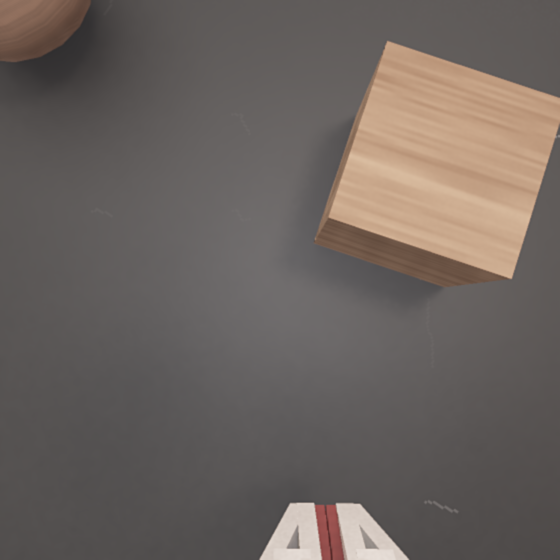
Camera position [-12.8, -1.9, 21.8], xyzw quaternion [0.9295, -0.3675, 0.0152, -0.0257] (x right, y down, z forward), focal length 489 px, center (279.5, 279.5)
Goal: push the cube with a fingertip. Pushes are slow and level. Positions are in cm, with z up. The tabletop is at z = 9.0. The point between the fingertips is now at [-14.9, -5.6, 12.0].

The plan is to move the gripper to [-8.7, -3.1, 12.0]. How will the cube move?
It slides, and turns counterclockwise by about 25° (seen from above).

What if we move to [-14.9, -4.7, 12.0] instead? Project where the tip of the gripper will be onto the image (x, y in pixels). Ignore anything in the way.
[294, 485]
